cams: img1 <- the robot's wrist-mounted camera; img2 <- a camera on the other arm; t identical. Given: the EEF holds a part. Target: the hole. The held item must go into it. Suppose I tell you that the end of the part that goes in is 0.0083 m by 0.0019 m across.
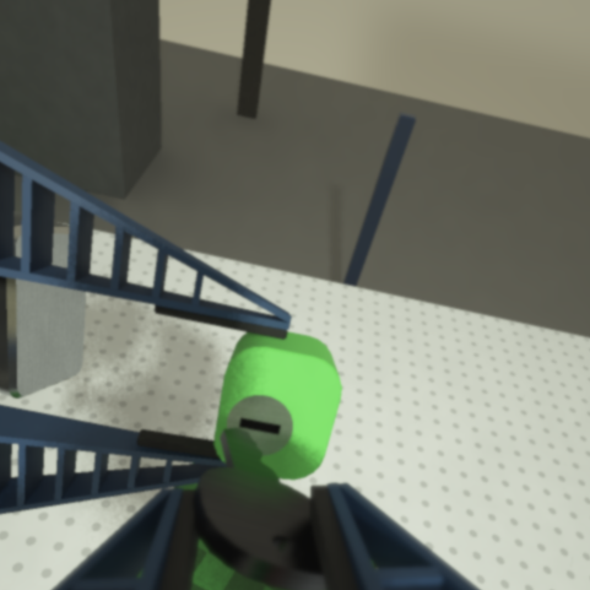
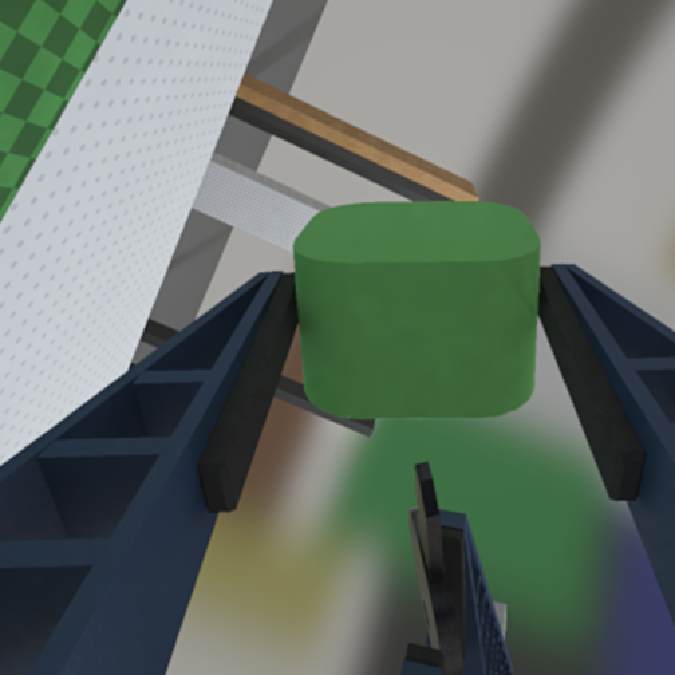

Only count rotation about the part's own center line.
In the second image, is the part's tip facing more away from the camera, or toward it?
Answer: Toward
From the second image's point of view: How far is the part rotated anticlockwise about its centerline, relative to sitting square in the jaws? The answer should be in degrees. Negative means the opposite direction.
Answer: +26.5
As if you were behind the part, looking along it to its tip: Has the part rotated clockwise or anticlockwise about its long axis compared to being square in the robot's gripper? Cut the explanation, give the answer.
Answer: Clockwise
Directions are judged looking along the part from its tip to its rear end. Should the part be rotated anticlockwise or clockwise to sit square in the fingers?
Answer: Clockwise
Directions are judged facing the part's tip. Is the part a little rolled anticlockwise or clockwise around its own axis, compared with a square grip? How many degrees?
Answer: 26.5 deg anticlockwise
